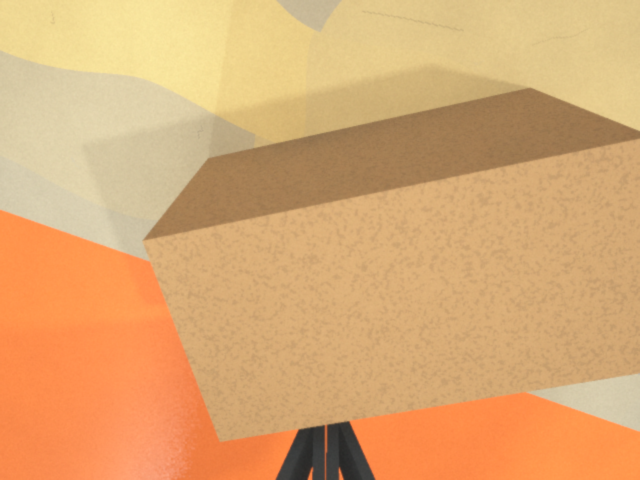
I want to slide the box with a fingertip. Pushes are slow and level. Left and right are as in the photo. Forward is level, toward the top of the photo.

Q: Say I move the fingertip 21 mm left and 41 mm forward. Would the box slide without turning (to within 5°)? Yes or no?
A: No
